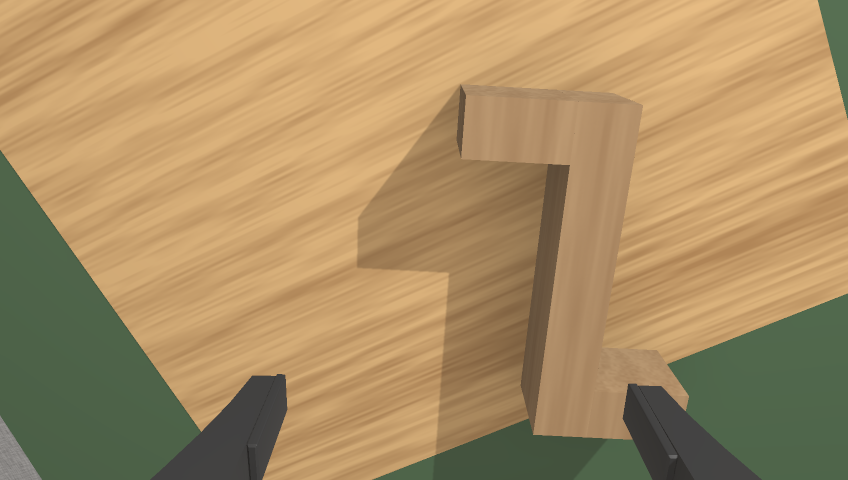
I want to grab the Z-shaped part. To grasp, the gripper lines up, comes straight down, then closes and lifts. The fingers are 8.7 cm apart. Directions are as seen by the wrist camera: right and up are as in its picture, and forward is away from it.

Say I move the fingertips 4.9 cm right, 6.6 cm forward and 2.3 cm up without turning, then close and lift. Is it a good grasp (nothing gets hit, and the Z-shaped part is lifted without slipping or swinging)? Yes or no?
Yes

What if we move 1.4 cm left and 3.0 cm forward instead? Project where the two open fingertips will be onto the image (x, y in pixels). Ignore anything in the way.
(263, 367) and (547, 375)

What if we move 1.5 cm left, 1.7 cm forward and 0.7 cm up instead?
(245, 351) and (551, 360)

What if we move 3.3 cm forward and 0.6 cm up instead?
(310, 345) and (590, 352)
